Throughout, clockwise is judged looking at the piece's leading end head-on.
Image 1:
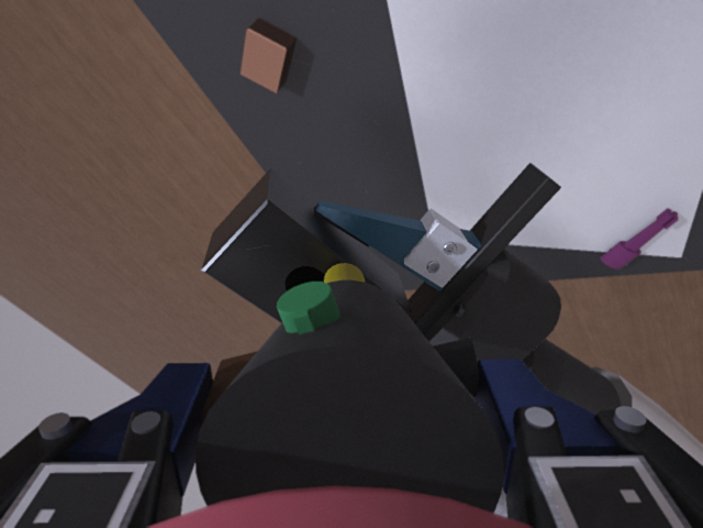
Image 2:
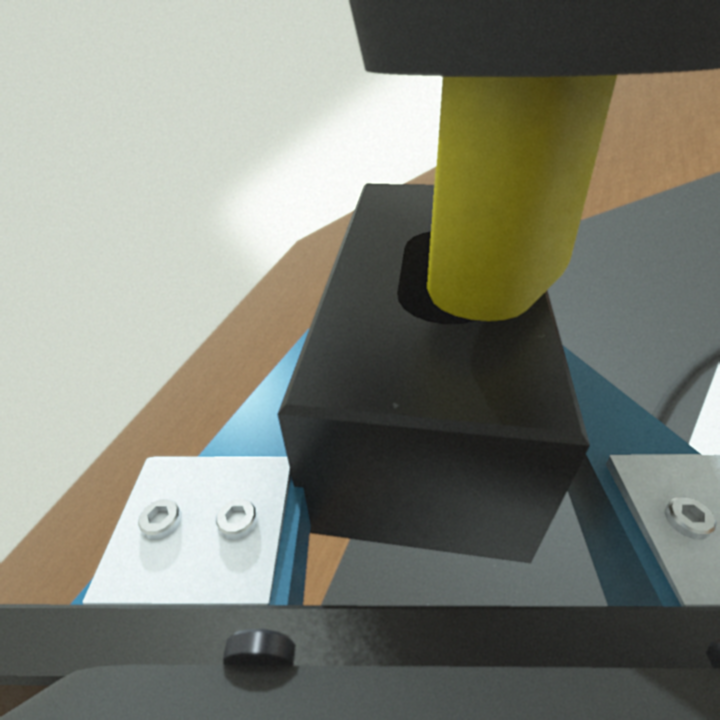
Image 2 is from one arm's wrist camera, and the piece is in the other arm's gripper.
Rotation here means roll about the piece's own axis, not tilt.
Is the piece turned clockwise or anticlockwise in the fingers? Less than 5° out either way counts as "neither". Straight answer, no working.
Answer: Clockwise

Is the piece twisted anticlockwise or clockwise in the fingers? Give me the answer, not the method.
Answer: Clockwise
